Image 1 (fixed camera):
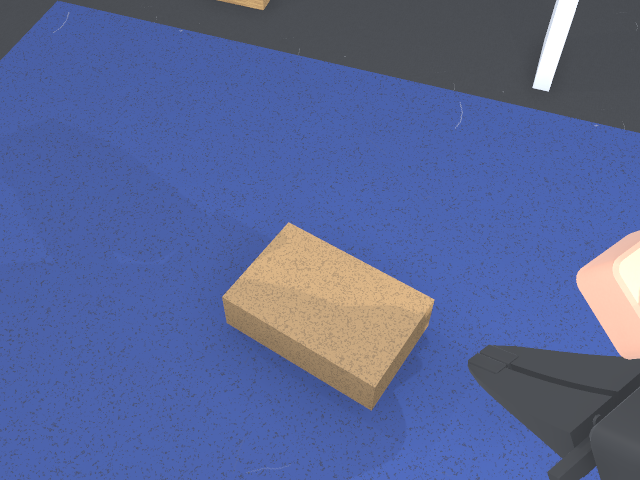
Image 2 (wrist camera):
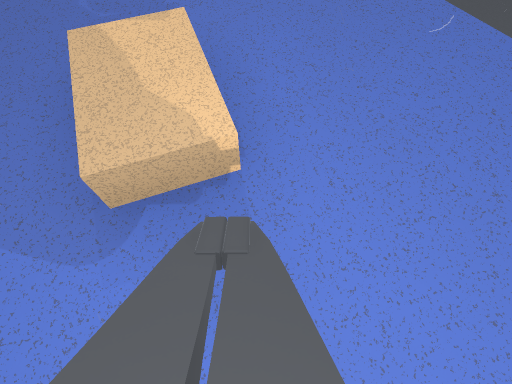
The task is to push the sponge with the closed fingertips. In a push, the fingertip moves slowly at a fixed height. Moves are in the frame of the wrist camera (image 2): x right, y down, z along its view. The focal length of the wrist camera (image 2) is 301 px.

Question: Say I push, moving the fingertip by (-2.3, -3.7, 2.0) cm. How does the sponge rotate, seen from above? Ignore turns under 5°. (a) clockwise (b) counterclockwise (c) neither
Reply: c

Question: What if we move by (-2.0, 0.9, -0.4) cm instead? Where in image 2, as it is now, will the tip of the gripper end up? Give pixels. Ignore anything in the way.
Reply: (170, 253)

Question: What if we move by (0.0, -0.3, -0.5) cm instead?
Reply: (226, 217)

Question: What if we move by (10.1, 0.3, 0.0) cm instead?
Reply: (508, 232)

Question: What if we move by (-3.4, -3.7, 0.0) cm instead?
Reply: (132, 121)
